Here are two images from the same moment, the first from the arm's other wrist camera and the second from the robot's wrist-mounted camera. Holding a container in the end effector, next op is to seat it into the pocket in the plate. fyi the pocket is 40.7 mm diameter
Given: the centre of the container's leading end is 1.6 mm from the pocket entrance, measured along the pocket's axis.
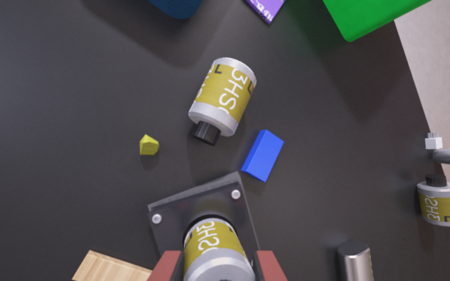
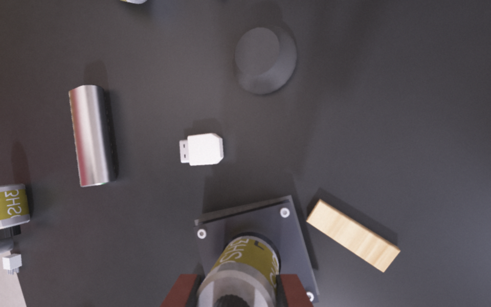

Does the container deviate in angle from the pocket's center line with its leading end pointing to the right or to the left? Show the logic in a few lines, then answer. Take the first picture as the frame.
Leading end at [210, 242]
30 mm back along its center line: [216, 271]
If it were straight, that would be at [212, 272]
The difference has a component of 4.4 px to the right
At about 1.76 px/mm, that's 4.4 / 1.76 = 2.5 mm
Its tail end leans asin(2.5 / 30) = 5° that way, so its leading end points to the left
Final answer: Left
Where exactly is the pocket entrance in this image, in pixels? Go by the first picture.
[210, 241]
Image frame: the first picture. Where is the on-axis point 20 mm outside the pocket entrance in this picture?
[211, 259]
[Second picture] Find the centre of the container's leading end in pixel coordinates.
[250, 263]
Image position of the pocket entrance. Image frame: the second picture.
[250, 262]
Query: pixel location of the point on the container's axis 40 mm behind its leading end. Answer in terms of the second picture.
[236, 303]
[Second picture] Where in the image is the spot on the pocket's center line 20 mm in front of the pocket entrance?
[247, 278]
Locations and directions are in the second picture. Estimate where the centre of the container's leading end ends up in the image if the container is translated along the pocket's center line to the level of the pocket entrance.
[250, 262]
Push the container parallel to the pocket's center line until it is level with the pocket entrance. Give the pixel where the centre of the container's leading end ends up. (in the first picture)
[210, 241]
